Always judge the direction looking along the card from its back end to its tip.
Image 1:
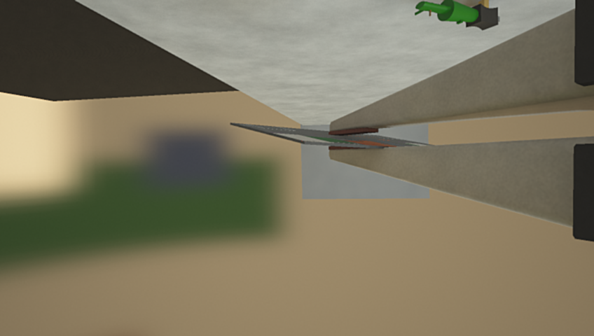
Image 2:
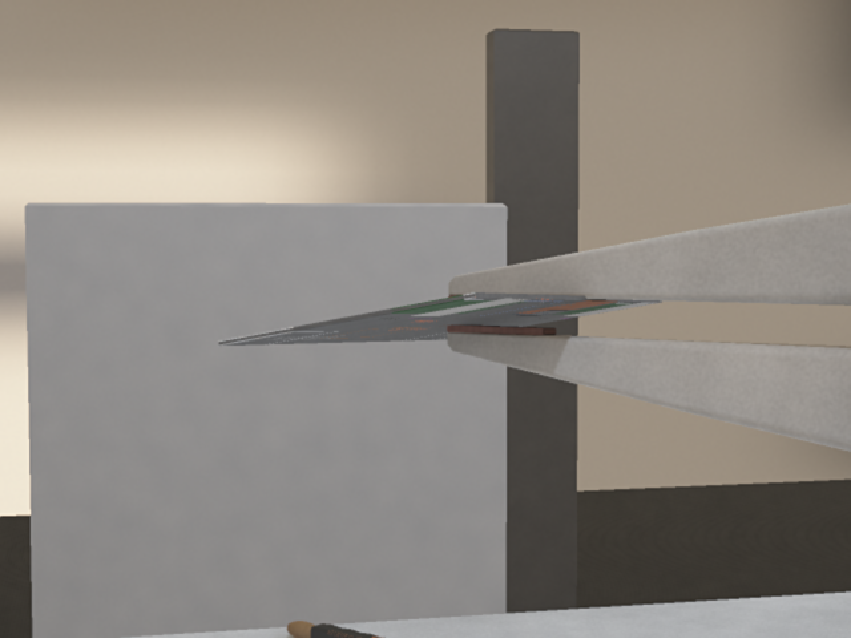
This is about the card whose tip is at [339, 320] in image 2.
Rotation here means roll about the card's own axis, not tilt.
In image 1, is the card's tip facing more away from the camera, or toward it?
Away

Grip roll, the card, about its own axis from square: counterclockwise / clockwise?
Clockwise

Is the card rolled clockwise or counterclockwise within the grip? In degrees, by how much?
11° clockwise
